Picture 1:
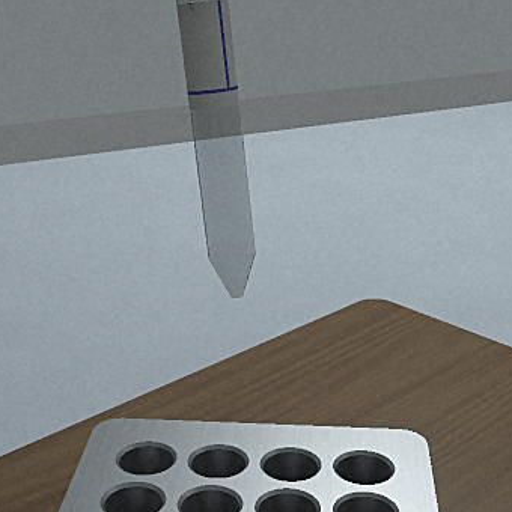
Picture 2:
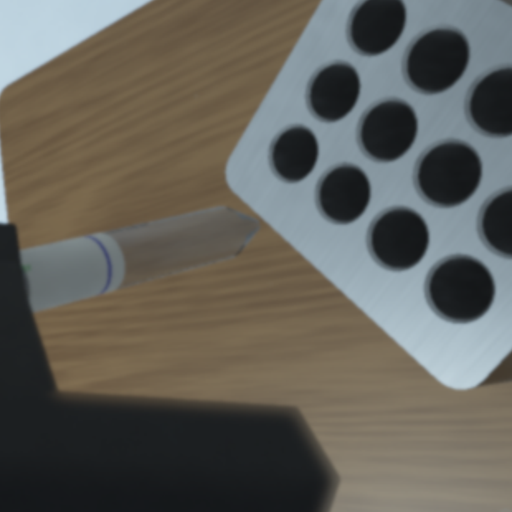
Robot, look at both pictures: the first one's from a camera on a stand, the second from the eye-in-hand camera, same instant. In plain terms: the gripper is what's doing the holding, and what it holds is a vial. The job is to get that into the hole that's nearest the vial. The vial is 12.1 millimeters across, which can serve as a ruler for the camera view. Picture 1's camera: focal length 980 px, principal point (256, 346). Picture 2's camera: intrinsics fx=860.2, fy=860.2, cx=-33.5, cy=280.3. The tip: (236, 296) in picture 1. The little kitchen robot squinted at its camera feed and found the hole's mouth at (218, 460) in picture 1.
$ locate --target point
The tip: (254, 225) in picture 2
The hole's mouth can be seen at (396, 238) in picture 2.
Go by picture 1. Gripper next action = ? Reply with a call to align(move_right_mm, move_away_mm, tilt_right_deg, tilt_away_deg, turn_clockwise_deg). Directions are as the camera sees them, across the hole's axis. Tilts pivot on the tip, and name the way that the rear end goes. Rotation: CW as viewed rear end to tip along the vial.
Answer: align(-5.4, 0.0, 6, -8, 0)
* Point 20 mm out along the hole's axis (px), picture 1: (217, 398)
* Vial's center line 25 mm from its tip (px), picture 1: (225, 200)
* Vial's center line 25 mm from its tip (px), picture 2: (181, 243)
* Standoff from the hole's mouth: 50.3 mm
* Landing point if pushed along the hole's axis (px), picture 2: (380, 227)
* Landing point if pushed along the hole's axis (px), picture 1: (237, 460)
